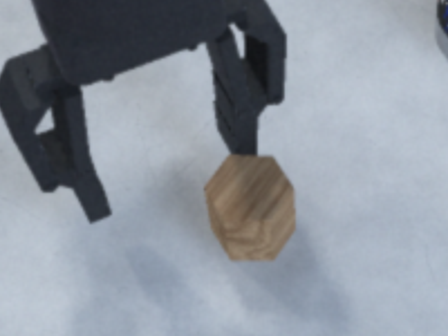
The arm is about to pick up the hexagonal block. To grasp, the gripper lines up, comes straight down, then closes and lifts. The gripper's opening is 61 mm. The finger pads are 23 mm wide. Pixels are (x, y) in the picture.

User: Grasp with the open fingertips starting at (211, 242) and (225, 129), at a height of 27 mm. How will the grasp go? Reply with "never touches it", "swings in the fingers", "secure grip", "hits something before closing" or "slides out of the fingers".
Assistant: secure grip
